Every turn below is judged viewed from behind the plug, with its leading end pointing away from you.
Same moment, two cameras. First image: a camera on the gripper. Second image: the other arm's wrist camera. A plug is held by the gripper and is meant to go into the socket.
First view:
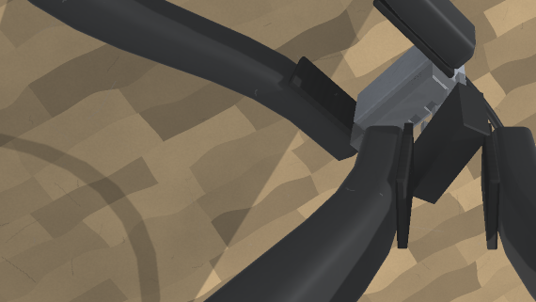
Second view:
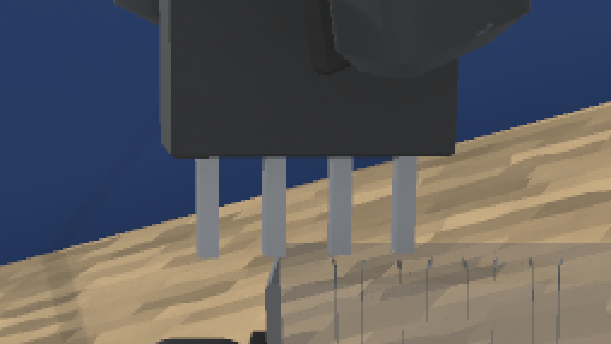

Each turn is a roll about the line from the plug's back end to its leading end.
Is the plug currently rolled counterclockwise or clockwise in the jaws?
clockwise
